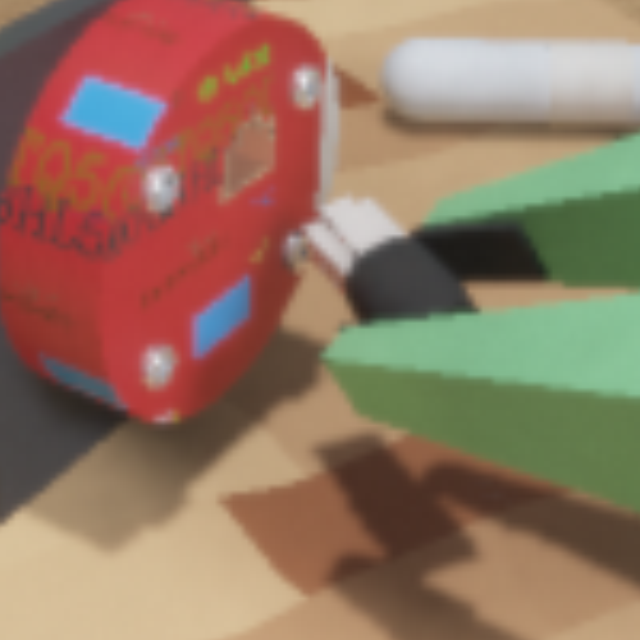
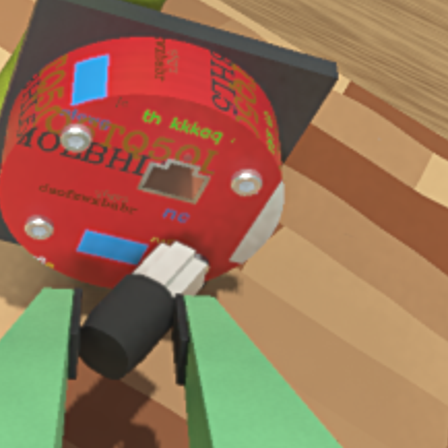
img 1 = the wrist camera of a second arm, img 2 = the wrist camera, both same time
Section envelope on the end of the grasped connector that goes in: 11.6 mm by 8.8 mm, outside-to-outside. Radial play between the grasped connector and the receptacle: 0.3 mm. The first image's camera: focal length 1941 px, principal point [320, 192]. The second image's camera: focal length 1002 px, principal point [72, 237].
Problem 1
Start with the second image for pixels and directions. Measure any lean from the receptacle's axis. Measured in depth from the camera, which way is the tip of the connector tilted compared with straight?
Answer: Away from the camera
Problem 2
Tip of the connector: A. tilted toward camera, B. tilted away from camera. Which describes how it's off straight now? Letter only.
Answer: B
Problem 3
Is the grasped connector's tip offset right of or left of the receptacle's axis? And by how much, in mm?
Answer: right, 1.9 mm
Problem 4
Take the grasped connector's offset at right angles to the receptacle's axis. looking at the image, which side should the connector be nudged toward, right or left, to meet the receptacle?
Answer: left
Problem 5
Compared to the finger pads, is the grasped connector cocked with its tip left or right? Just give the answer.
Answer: right
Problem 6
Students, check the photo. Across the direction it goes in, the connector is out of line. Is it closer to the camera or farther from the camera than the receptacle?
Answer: Farther
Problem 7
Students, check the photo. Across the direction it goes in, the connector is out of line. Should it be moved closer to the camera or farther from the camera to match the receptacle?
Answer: Closer
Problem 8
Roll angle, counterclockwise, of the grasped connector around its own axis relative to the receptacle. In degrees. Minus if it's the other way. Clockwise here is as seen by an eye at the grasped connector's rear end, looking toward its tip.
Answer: 16
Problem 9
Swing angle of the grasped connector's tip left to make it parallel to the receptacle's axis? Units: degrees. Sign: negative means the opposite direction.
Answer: 29
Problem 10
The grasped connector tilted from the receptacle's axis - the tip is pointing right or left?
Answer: right
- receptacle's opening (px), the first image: [248, 158]
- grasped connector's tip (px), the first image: [339, 228]
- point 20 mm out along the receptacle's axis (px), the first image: [359, 198]
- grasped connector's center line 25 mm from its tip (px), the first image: [416, 311]
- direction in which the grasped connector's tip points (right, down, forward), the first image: [-0.45, -0.47, 0.76]
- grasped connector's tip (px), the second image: [182, 263]
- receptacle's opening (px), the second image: [173, 183]
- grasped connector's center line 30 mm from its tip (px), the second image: [112, 341]
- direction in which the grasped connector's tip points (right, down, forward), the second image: [0.56, -0.52, 0.65]
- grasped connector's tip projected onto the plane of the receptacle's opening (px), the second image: [182, 220]
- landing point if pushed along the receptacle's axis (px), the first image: [267, 203]
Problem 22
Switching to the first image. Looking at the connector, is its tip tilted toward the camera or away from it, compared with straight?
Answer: away
